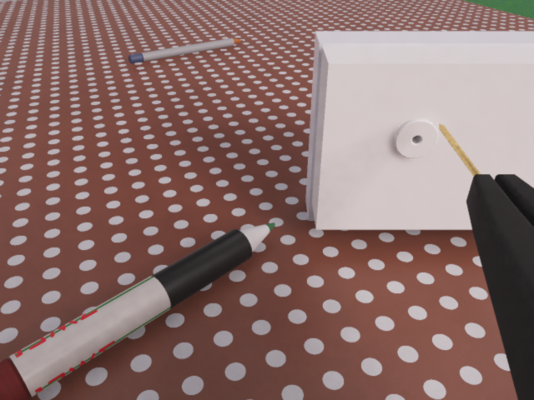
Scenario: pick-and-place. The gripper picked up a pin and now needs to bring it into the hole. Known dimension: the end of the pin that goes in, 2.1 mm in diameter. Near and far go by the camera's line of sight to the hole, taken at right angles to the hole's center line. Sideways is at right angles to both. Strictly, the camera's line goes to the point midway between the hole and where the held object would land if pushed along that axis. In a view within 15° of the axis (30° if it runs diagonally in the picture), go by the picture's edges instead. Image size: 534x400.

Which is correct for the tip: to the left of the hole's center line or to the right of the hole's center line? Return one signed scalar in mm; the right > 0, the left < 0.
9.6
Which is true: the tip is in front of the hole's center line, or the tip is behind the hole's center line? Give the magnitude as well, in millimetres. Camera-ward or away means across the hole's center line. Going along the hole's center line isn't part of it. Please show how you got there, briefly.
Tip at (439, 123), hole at (416, 140)
Gap along the axis ≈ 7.4 mm
Pushed straight in, it lands at (432, 115)
Its miss has a component of 12.0 px toward the viewer
Scale that way ≈ 2.25 px/mm
Offset = 12.0 / 2.25 = 5.3 mm
Answer: 5.3 mm in front
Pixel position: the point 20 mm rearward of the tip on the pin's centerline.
(458, 149)
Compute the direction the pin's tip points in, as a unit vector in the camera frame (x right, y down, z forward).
[0.00, -0.56, 0.83]
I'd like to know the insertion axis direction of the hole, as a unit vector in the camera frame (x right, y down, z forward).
[0.00, -0.56, 0.83]
